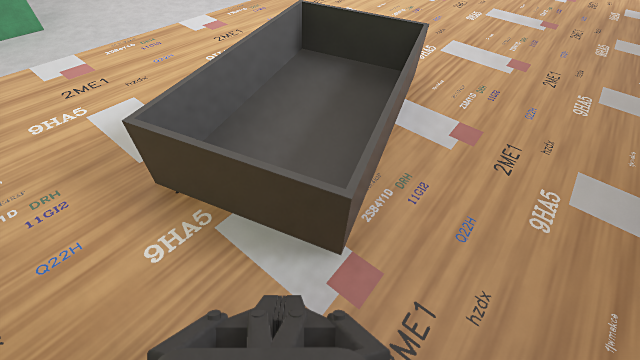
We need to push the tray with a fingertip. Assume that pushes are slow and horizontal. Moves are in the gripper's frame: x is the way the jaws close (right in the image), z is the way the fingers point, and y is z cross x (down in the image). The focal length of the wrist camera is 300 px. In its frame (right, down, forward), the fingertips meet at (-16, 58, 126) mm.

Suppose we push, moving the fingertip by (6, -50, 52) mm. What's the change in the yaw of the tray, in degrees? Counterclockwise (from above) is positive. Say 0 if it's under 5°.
0

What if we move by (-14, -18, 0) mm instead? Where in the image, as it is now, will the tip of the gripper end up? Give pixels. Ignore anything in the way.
(249, 276)

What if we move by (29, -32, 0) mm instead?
(353, 243)

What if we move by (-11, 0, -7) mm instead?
(253, 326)
